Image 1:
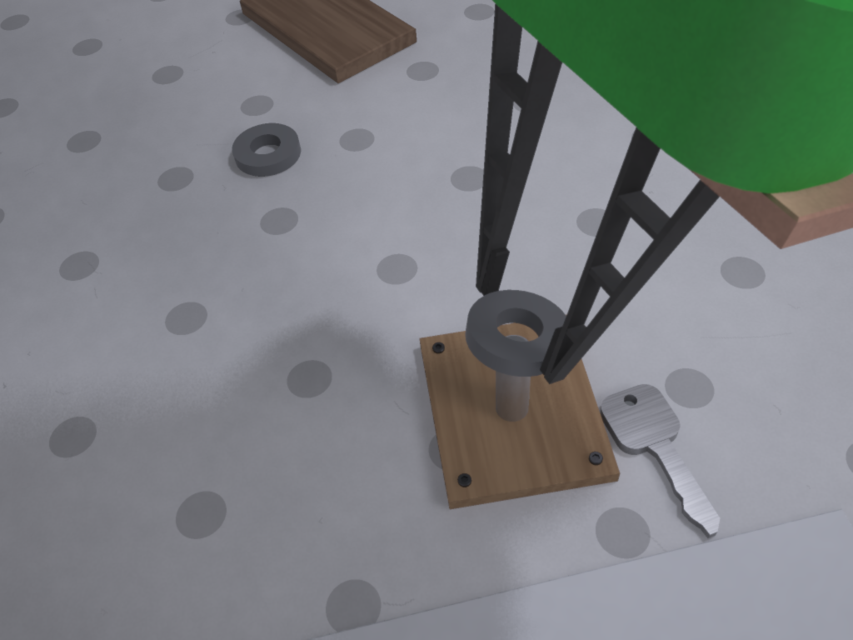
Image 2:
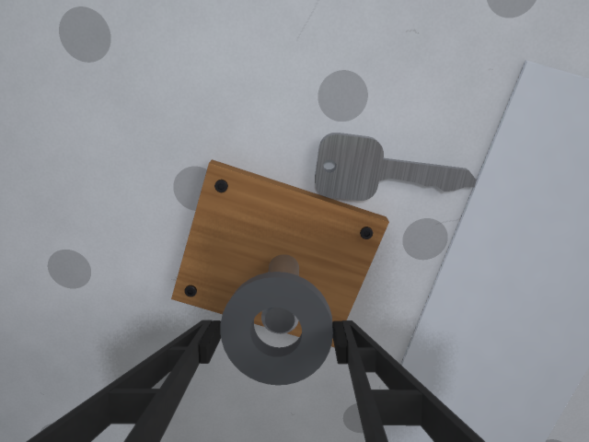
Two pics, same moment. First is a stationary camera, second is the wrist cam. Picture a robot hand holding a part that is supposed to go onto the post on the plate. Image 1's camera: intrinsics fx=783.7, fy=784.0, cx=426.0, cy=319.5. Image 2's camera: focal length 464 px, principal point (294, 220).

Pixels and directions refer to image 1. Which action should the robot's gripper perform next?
Swing the part's tail end 8° to the left and 9° toward the viewer, pivoting on its leading end. Then guide it straight on.
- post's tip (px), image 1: (514, 347)
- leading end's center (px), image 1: (516, 339)
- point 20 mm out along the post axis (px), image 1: (515, 299)
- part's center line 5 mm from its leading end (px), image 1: (519, 325)
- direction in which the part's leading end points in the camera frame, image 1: [-0.08, 0.72, 0.69]
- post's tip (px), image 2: (279, 320)
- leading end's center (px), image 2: (278, 323)
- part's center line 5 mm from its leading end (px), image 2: (276, 331)
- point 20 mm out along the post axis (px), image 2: (275, 369)
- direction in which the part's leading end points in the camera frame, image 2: [0.08, -0.15, 0.99]
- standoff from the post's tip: 2.9 mm
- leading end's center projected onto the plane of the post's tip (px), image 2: (279, 317)
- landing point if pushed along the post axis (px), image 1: (515, 345)
